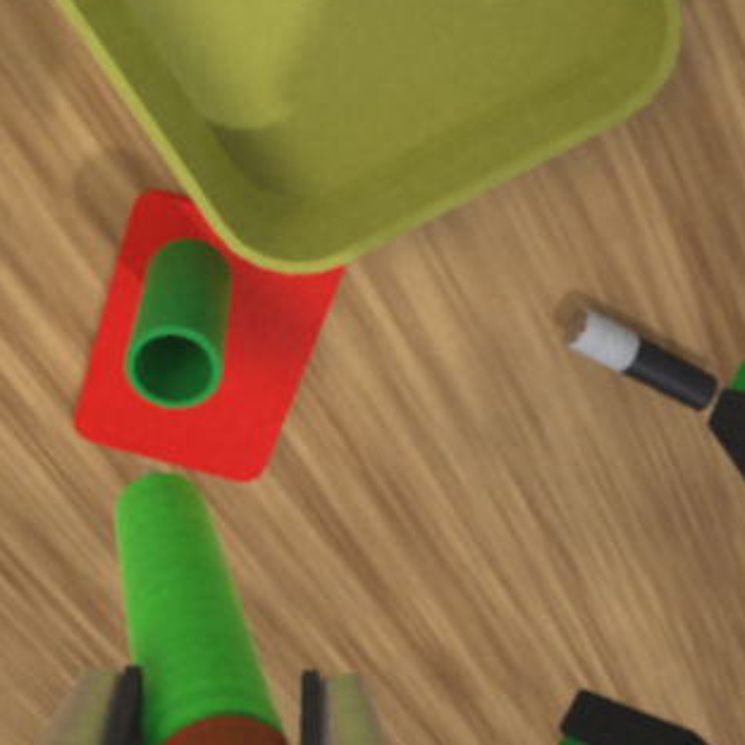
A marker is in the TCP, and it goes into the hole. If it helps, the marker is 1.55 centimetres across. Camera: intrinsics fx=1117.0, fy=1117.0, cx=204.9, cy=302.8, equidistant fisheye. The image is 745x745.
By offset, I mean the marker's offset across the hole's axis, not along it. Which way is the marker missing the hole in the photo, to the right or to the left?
It's missing it to the left.

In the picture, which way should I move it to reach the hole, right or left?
right

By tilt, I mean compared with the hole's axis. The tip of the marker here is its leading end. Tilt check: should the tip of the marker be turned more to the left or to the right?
right

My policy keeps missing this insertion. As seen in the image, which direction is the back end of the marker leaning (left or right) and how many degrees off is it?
Right, 8 degrees

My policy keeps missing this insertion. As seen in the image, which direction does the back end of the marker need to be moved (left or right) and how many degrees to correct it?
Left, 8 degrees

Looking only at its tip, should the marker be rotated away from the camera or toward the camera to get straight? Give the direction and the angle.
Toward the camera, 18°

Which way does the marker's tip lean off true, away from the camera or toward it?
Away

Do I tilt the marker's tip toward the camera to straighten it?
Yes.
